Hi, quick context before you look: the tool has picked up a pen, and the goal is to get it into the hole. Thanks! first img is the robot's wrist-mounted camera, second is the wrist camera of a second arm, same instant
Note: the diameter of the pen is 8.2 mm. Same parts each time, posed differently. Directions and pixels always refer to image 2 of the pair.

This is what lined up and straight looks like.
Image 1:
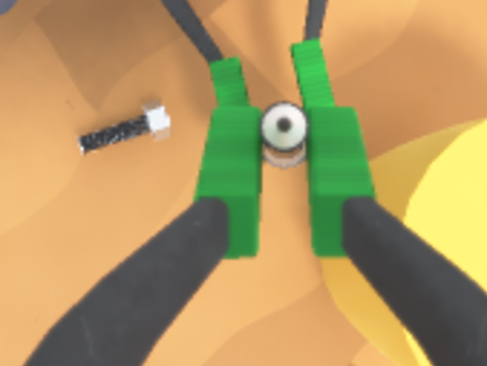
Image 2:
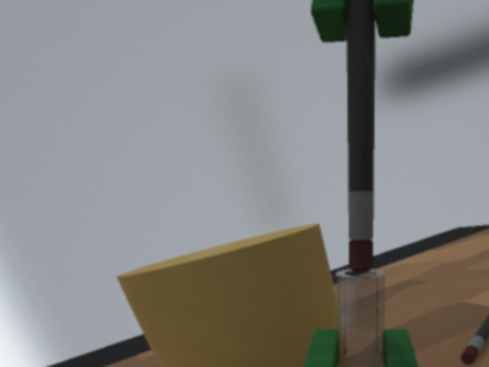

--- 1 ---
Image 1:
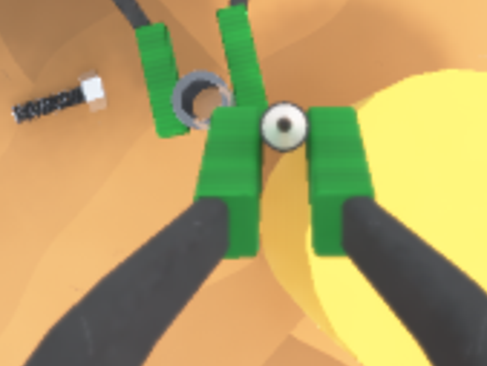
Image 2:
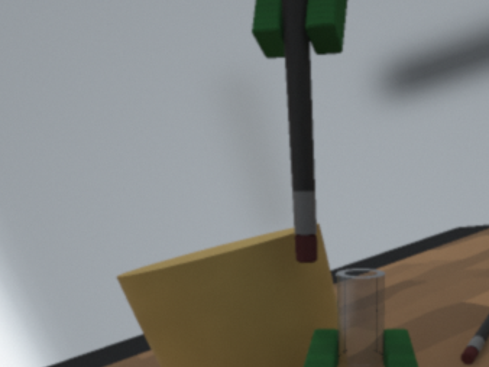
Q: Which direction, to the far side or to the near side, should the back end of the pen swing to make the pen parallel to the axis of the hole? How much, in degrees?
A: 0.0 degrees
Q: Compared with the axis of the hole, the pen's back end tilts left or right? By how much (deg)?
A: 0.0 degrees

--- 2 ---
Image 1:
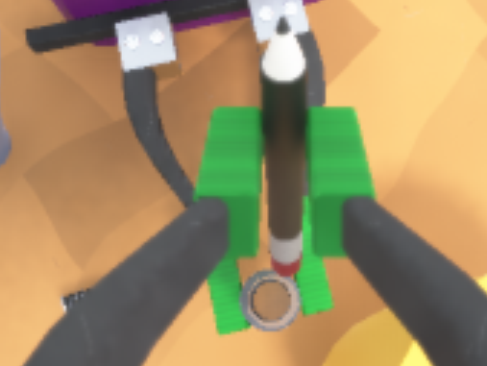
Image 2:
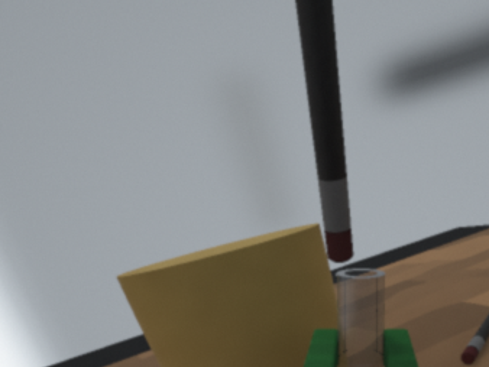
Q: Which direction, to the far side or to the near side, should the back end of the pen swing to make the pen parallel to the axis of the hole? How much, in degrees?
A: Far side, 17.5 degrees
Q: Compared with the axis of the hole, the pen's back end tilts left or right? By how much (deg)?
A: Left, 4.1 degrees

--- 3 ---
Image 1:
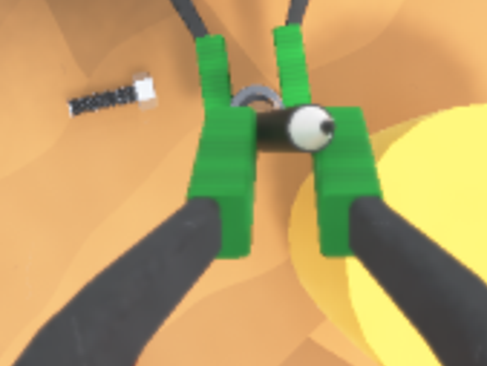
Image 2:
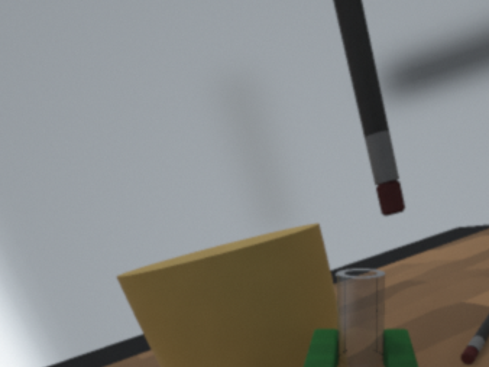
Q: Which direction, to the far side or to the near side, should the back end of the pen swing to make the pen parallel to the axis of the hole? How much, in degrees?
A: Near side, 2.0 degrees
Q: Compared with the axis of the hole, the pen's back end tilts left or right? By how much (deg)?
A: Left, 14.3 degrees
